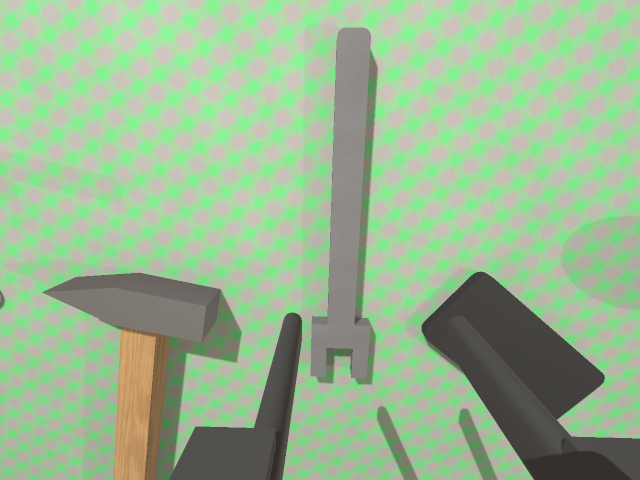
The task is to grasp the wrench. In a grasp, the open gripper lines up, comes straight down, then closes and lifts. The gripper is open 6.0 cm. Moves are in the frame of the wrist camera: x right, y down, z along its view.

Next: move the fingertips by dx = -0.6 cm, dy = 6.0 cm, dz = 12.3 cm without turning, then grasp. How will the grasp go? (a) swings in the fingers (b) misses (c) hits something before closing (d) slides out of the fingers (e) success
a

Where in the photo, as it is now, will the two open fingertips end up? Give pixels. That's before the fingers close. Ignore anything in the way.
(303, 356) and (375, 357)

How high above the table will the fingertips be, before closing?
0.6 cm

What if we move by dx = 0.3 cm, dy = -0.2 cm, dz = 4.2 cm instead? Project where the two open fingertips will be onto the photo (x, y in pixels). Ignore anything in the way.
(311, 303) and (418, 305)

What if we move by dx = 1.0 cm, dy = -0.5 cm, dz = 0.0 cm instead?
(325, 316) and (470, 319)

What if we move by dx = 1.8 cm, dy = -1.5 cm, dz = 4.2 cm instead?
(339, 280) and (447, 282)

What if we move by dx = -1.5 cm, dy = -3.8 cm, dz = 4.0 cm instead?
(279, 239) and (388, 241)
